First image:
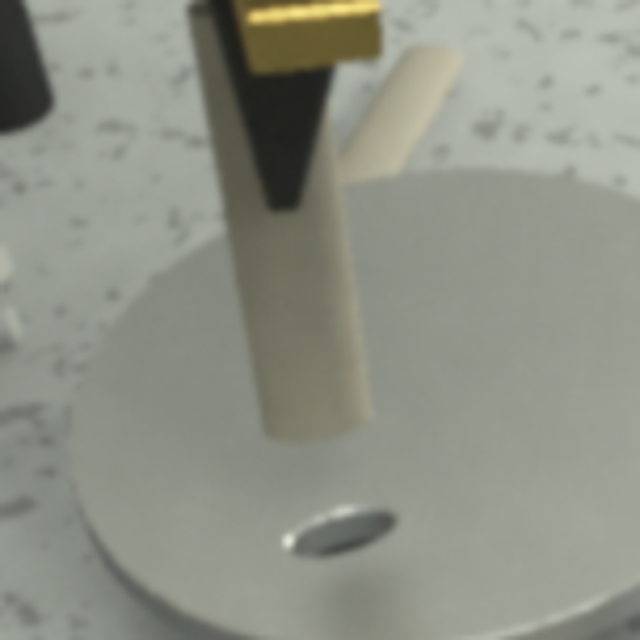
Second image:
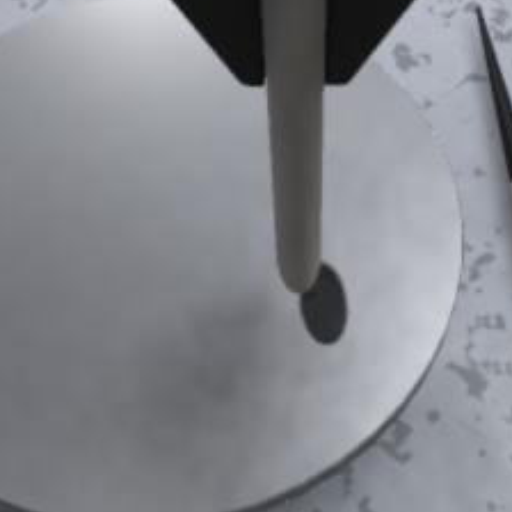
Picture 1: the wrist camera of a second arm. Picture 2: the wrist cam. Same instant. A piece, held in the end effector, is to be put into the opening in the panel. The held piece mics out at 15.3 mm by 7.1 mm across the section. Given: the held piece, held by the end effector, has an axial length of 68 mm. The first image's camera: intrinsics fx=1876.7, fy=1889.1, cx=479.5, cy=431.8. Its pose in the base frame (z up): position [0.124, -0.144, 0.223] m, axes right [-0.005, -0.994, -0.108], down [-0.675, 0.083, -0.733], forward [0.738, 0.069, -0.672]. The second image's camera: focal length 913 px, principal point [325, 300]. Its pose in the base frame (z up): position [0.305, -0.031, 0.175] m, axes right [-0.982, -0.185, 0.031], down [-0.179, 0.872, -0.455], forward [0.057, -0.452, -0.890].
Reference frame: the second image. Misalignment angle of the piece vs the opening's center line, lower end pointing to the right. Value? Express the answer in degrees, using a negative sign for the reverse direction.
1
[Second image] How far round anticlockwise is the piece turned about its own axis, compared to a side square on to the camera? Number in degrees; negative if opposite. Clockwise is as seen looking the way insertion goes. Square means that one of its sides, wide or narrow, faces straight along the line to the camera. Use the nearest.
0
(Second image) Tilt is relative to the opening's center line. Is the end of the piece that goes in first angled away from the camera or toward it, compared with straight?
toward
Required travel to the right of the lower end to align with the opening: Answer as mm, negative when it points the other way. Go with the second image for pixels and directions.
4.4
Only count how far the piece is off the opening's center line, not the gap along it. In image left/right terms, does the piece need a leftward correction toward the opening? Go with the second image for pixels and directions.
No
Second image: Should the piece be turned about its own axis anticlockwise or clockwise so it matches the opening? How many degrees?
anticlockwise, 5°
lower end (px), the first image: [319, 429]
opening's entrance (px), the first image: [342, 531]
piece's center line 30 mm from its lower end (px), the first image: [291, 254]
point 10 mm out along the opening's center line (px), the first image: [331, 482]
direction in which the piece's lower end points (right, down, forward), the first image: [0.07, 0.75, 0.66]
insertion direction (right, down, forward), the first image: [0.11, 0.73, 0.67]
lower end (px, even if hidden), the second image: [298, 255]
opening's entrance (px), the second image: [323, 301]
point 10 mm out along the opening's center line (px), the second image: [324, 274]
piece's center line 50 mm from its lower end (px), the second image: [293, 15]
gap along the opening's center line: 16.3 mm
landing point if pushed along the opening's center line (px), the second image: [298, 301]
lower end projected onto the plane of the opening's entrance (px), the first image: [337, 511]
